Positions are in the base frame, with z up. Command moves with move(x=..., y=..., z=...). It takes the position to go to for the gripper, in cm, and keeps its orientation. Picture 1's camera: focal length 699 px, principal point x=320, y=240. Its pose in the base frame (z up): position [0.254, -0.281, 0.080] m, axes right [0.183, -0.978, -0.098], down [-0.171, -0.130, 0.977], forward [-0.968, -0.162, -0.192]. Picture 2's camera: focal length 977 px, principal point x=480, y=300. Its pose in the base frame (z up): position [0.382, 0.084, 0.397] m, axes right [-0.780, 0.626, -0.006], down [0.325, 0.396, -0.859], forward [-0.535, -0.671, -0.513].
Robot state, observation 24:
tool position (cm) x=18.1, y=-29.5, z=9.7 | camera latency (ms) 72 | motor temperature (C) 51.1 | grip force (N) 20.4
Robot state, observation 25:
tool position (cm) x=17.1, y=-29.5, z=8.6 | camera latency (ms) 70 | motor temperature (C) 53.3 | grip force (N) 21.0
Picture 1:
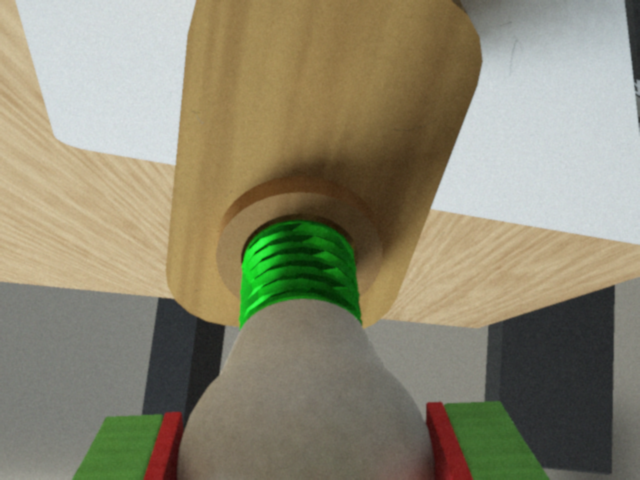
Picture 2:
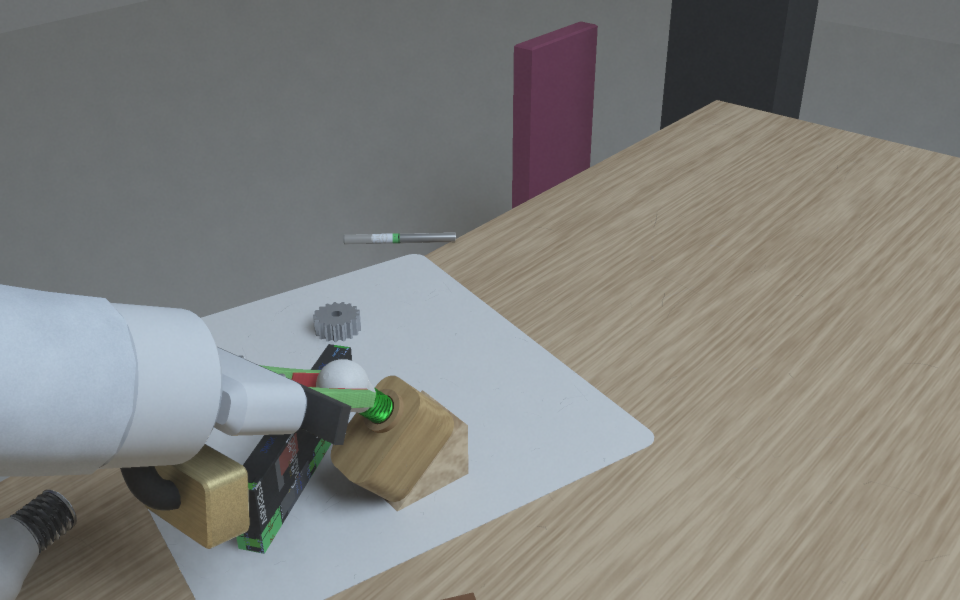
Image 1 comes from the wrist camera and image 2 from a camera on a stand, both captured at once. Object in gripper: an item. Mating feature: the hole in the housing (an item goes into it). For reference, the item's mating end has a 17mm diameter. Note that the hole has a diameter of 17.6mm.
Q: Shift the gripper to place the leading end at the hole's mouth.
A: move(x=17.1, y=-29.5, z=8.6)

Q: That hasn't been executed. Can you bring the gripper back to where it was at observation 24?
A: move(x=18.1, y=-29.5, z=9.7)
